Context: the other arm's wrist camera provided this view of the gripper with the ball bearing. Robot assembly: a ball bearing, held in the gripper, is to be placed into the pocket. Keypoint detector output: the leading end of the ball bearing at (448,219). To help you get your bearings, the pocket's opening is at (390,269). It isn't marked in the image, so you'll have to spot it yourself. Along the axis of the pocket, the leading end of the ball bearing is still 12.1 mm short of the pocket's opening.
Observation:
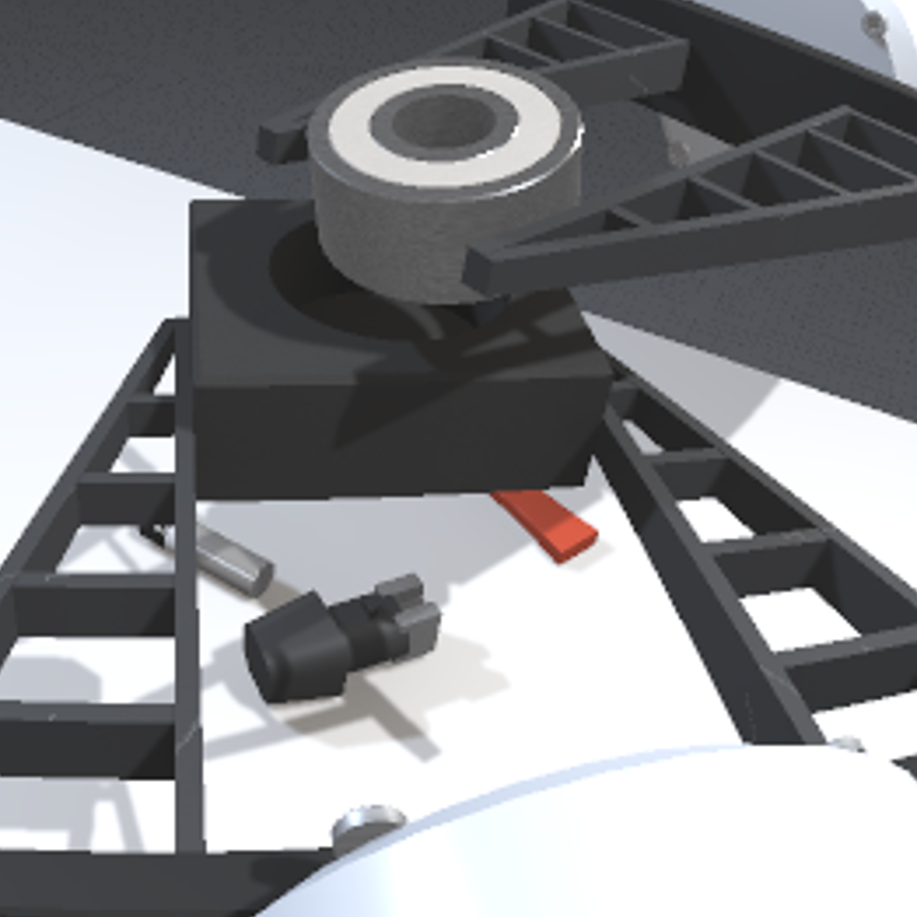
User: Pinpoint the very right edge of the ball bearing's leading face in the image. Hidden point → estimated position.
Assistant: (578,219)

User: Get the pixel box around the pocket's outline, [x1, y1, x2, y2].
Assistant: [268, 211, 510, 340]

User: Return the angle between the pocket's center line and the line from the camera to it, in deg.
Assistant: 59 deg

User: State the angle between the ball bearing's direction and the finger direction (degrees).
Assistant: 105 deg

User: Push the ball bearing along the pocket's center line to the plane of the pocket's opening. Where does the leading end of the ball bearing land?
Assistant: (437,296)

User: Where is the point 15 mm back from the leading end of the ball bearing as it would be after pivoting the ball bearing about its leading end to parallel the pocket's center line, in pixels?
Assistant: (460,114)

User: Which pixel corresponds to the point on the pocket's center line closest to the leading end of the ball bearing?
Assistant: (398,194)

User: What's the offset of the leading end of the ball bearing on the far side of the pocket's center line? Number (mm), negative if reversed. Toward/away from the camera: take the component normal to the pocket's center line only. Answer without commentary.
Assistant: -5.4

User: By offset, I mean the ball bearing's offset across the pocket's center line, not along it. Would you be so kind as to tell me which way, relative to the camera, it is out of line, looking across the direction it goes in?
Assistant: Toward the camera

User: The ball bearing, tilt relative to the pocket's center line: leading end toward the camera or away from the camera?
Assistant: Away

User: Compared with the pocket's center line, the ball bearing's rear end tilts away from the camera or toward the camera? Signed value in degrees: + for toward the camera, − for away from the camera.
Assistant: +8
